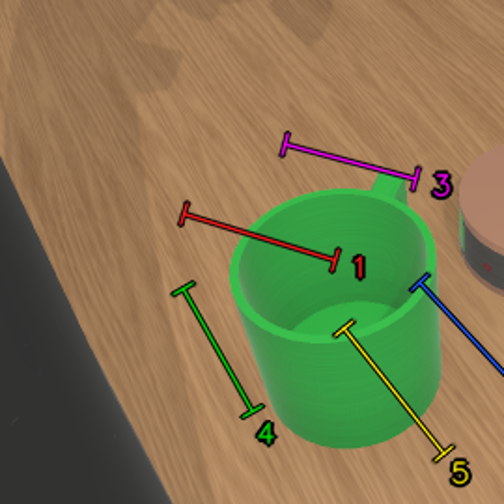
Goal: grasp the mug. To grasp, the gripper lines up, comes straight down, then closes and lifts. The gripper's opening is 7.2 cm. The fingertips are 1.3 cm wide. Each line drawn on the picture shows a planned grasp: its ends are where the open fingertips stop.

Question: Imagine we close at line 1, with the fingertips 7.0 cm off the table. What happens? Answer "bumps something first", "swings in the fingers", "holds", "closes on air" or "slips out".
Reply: holds
